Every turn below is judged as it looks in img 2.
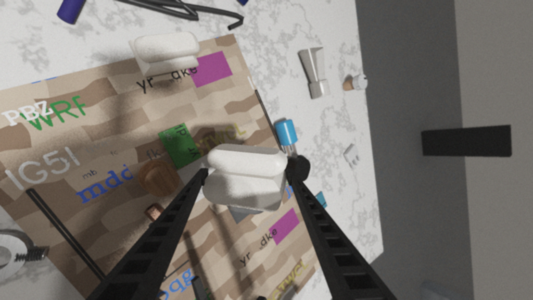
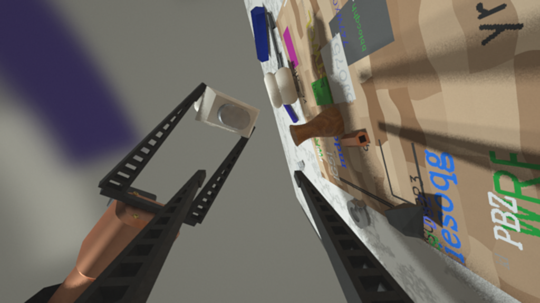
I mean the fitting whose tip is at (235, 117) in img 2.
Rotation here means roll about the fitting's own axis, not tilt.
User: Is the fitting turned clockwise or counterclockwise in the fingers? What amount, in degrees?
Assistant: 17° counterclockwise
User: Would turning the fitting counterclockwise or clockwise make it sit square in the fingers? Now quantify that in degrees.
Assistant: 17° clockwise
